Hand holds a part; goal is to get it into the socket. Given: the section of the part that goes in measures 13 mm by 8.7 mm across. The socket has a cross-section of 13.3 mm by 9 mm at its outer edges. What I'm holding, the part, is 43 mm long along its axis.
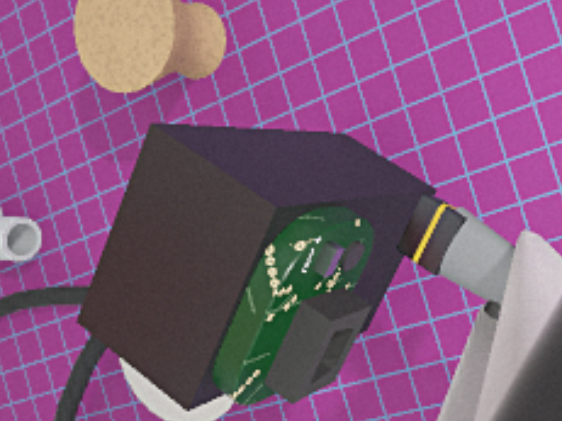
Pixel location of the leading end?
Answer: [418, 220]

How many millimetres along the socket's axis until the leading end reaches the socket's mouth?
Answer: 2.4 mm

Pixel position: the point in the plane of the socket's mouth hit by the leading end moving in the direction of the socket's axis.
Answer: [409, 214]

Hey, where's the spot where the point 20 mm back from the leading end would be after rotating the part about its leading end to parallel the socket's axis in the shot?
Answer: [502, 273]

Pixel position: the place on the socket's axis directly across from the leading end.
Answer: [342, 360]

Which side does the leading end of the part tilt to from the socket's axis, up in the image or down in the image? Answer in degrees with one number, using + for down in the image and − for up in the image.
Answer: -1

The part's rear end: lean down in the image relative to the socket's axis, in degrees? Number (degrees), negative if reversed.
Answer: 1

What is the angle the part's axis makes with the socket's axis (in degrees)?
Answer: 2°
